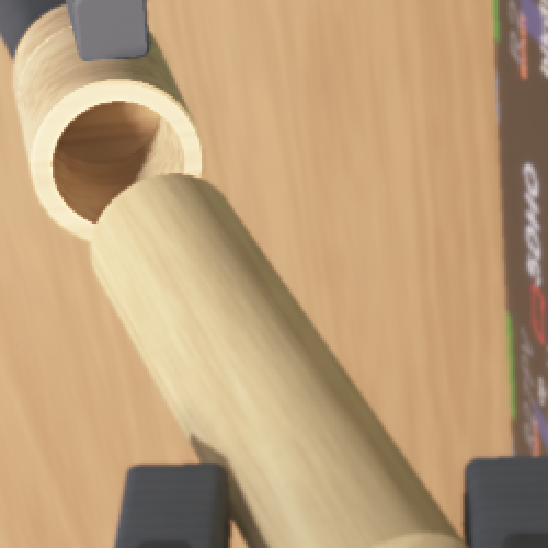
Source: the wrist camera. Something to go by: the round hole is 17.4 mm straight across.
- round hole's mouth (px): (119, 166)
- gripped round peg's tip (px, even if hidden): (160, 236)
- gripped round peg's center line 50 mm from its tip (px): (336, 518)
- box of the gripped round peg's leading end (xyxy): [96, 177, 222, 291]
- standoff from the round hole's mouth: 3.10 cm
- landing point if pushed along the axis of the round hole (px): (126, 138)
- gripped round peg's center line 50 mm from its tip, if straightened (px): (242, 468)
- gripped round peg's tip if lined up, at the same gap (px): (152, 266)
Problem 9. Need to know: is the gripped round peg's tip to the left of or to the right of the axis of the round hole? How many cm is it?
right, 0.20 cm
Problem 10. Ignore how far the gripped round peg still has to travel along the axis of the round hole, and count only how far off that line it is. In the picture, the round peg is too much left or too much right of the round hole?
Too much right
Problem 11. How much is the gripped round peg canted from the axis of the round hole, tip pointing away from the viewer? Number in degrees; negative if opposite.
-11
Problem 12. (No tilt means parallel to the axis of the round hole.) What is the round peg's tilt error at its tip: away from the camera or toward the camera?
The tip is off by 11° toward the camera.
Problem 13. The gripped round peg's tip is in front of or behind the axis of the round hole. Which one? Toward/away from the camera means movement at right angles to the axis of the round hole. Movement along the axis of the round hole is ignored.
in front
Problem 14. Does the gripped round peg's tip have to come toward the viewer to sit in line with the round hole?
no
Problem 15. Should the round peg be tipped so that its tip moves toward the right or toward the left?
Its tip should move toward the right.
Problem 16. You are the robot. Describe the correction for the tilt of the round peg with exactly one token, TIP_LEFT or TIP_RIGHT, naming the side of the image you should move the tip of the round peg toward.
TIP_RIGHT
